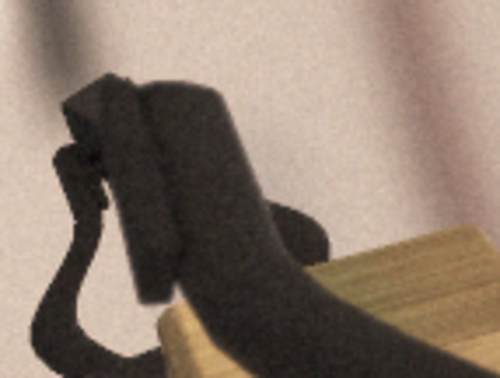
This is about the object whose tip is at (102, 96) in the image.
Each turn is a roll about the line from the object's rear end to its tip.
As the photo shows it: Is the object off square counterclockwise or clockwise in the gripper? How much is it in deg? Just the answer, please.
22.4 deg counterclockwise
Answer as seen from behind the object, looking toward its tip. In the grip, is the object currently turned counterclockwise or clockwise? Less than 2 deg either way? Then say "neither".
Clockwise
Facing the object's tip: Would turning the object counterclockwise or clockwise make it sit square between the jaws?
Clockwise
